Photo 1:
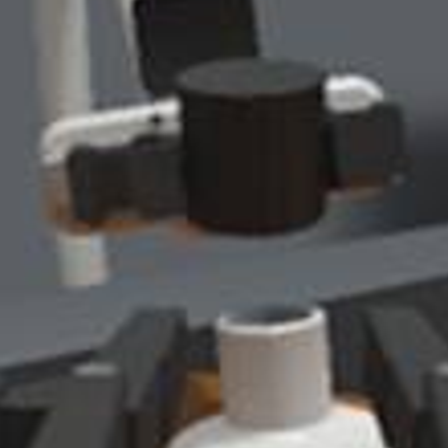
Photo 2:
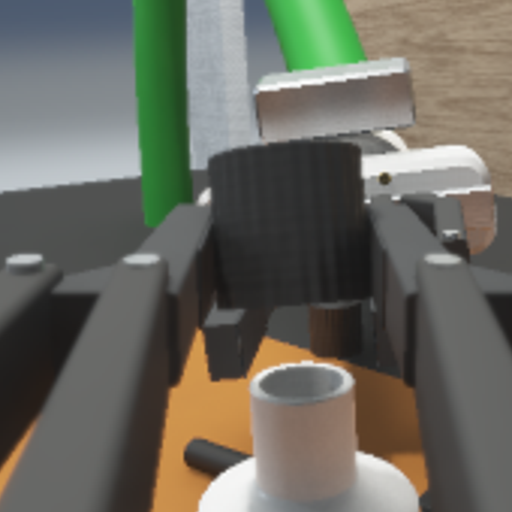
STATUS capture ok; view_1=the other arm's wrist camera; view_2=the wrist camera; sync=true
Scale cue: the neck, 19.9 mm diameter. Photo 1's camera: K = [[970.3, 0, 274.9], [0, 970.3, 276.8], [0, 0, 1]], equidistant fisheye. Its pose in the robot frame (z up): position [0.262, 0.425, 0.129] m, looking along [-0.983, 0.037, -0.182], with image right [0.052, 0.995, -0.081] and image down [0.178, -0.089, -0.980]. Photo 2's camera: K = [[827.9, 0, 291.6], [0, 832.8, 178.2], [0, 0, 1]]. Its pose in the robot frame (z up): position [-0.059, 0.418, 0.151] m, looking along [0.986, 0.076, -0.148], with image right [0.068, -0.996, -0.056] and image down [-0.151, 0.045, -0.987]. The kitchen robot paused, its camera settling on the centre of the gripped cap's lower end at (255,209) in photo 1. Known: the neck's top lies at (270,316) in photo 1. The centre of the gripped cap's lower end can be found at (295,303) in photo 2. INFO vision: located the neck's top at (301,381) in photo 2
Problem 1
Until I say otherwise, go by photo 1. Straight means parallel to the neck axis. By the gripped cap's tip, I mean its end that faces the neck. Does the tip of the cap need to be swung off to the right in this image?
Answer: Yes.
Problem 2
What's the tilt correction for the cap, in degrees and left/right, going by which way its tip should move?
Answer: 2.8° right
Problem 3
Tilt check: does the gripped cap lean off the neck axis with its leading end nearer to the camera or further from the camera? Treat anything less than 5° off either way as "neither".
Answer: further
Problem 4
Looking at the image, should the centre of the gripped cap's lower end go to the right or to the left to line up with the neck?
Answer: right
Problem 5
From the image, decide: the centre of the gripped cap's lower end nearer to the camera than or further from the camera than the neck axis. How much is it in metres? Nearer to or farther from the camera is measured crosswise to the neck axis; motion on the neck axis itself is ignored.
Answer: further, 0.0107 m
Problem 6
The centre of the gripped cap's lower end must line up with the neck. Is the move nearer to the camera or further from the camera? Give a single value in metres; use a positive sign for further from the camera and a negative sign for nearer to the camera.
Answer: -0.0107
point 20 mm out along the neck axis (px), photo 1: (260,207)
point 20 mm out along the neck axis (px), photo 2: (295,278)
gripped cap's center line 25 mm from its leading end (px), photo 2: (284,161)
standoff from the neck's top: 0.0184 m
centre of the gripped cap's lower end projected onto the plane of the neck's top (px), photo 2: (301,405)
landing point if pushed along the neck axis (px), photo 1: (263,305)
